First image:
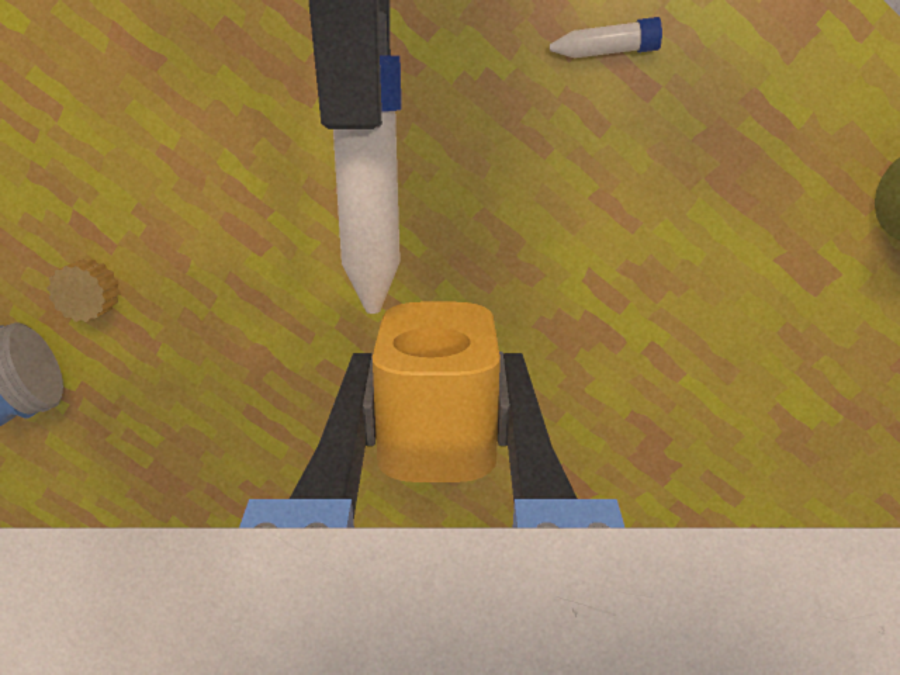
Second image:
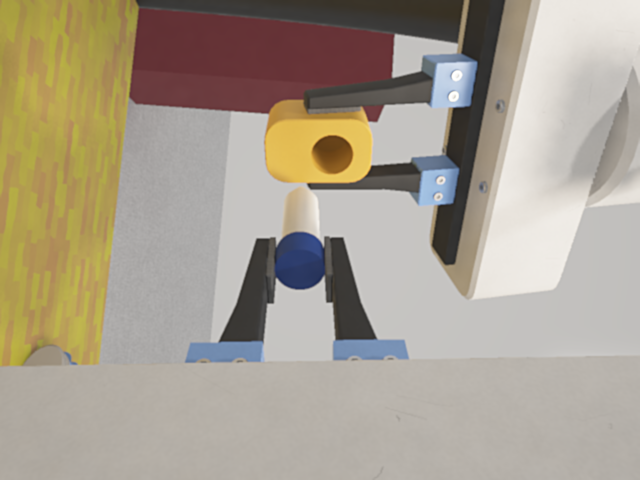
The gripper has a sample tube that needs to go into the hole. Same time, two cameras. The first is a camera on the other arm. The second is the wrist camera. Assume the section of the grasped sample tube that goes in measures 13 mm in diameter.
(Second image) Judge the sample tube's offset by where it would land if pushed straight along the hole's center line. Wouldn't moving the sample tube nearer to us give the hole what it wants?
Yes
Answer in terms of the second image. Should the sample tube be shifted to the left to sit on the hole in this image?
No
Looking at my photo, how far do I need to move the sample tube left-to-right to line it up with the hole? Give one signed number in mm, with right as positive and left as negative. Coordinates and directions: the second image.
+13 mm
